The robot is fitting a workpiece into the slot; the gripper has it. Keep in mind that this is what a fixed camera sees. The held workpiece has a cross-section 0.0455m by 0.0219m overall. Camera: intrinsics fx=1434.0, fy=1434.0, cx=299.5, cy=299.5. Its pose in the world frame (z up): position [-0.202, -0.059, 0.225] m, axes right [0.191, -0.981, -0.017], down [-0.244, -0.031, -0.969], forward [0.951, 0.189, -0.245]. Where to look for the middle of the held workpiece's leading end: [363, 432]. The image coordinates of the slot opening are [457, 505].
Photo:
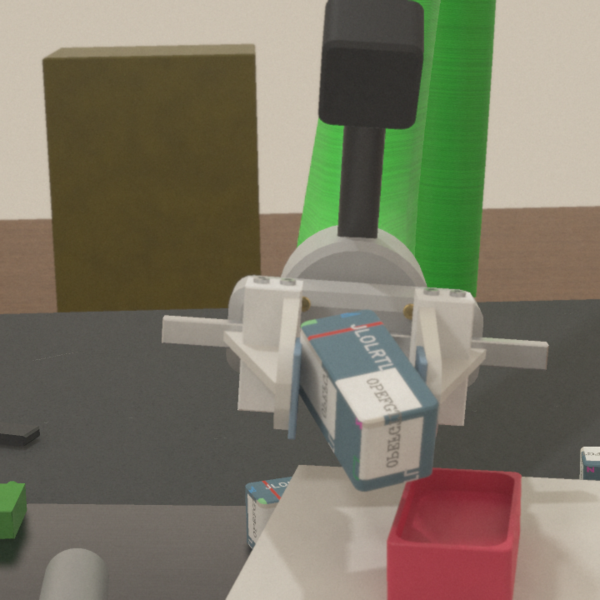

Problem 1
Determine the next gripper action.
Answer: Swing the workpiece's top 4 degrees left and 21 degrees farther from the camera, pivoting on its lower end. Twist it 32 degrees clockwise, as seen from its top. Shift the workpiece 25.6 mm right. Then slide it straight in.
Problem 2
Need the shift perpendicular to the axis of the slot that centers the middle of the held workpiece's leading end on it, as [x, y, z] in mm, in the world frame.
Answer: [1.0, -25.6, 0.0]
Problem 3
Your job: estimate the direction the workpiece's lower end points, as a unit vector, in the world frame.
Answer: [0.34, 0.10, -0.93]
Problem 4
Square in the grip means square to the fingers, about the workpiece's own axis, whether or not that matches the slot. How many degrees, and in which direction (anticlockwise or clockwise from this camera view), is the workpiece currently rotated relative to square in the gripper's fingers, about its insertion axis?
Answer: 23°, anticlockwise
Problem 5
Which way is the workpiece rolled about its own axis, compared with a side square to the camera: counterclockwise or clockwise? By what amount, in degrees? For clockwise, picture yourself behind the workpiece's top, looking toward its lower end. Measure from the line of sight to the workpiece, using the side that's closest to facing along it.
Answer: 25 degrees counterclockwise
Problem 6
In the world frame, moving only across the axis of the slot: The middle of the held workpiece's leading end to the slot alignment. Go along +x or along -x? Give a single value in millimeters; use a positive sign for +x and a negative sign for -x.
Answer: +1.0
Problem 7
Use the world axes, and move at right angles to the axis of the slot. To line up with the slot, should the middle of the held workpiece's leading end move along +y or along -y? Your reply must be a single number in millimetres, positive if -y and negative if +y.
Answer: +25.6
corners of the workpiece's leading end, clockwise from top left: [298, 391], [367, 376], [432, 475], [359, 493]
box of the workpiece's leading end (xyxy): [298, 376, 432, 493]
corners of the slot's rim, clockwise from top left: [416, 468], [515, 473], [505, 548], [392, 540]
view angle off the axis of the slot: 68 degrees
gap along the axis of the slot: 20.0 mm
